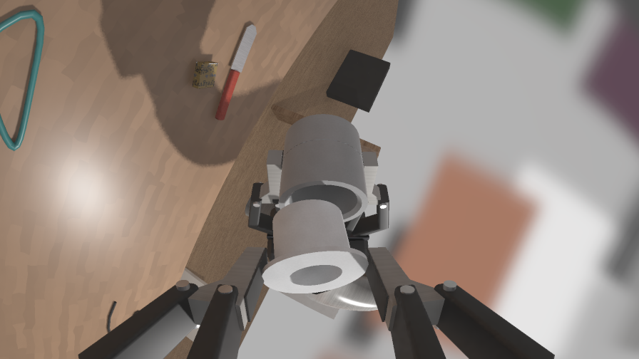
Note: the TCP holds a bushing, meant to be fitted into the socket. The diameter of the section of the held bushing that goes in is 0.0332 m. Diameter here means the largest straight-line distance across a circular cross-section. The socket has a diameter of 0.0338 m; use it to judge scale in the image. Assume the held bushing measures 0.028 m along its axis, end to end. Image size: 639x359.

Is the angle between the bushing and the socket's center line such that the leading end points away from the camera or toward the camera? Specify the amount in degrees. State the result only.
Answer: 8° away
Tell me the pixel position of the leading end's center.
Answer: (307, 221)
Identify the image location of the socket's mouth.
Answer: (323, 206)
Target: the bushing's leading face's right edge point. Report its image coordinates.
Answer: (341, 217)
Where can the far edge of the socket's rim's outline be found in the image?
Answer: (322, 221)
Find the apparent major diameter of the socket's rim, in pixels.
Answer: 69
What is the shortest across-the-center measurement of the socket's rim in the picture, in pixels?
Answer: 34
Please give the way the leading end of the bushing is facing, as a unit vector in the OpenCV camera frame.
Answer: [-0.15, -0.72, 0.68]
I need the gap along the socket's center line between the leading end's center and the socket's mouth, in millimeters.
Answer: 8
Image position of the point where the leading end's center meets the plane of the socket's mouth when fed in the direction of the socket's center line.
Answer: (307, 206)
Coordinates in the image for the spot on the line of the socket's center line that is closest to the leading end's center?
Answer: (323, 221)
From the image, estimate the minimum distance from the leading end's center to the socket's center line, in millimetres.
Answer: 8
